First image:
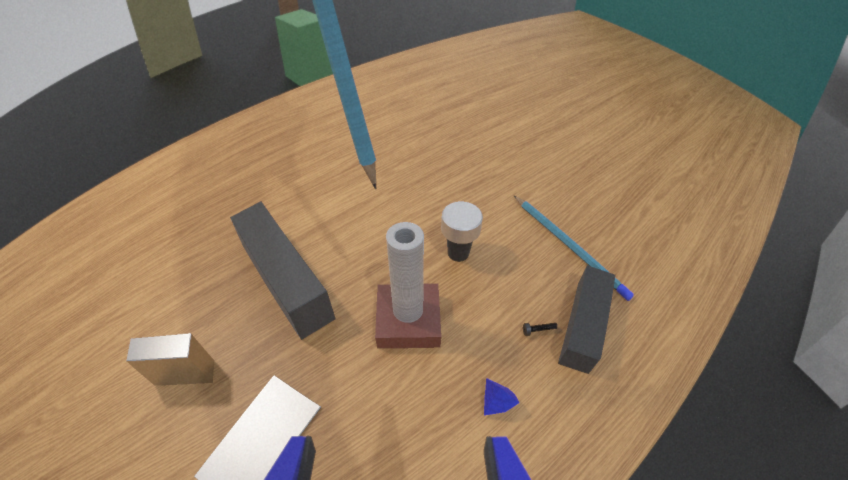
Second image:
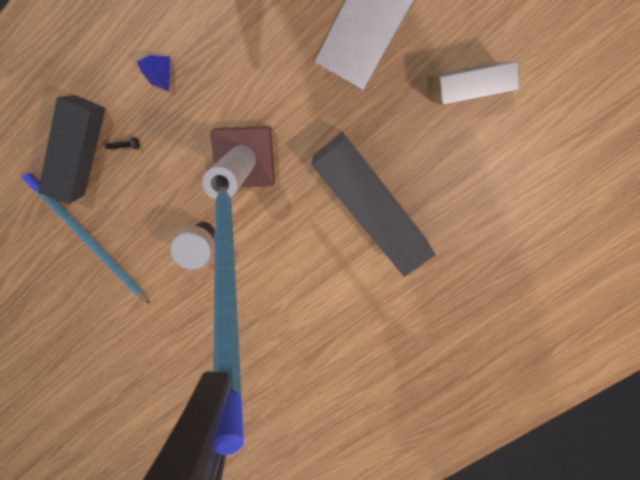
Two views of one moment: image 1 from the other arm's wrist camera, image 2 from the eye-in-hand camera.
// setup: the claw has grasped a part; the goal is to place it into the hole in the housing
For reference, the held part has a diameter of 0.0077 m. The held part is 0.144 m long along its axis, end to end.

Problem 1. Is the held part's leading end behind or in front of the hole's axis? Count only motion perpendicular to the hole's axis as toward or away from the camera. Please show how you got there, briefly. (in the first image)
The first image: leading end at (375, 189), hole at (404, 235)
The second image: leading end at (223, 186), hole at (219, 184)
Let g be the gap along the axis, d the offset away from the first image's camera, and s the offset to the right in the first image
s ≈ -12.9 mm
In the first image it looks 21.7 mm out along the axis: 0.68 g + 0.73 d + 0.03 s = 21.7
In the second image it looks 1.8 mm across the axis (right is positive): 0.77 d - 0.64 s = 1.8
Solving: g = 41.5 mm, d = -8.4 mm
Answer: In front
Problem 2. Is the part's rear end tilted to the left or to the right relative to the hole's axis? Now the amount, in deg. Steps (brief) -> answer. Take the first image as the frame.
Leading end at (375, 189)
50 mm back along its center line: (346, 86)
If it were straight, that would be at (367, 92)
The difference has a component of 22.2 px to the left
At about 2.5 px/mm, that's 22.2 / 2.5 = 8.9 mm
Its rear end leans asin(8.9 / 50) = 10° that way, so its leading end points to the right
Answer: 10° left
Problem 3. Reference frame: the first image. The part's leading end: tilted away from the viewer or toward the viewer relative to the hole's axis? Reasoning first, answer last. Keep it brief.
If it were straight, the part would be seen about 49° from end-on
It's seen about 63° from end-on
Its rear end leans 63 - 49 = 14° away from the viewer, so its leading end points toward the viewer
Answer: Toward
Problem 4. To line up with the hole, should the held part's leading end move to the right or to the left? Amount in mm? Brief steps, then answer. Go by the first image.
Leading end at (375, 189), hole at (404, 235)
Gap along the axis ≈ 41.7 mm
Pushed straight in, it lands at (381, 248)
Its miss has a component of 23.9 px to the left
Scale that way ≈ 1.85 px/mm
Offset = 23.9 / 1.85 = 12.9 mm
Answer: 12.9 mm right
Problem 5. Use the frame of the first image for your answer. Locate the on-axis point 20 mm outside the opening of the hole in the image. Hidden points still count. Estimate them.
(403, 208)
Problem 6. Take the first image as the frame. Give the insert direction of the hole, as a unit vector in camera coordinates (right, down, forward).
[0.00, 0.66, 0.75]
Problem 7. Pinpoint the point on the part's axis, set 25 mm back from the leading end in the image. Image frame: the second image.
(223, 210)
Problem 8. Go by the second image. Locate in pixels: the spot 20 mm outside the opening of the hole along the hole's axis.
(211, 193)
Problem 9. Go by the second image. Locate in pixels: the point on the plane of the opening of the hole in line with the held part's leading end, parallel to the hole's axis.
(238, 168)
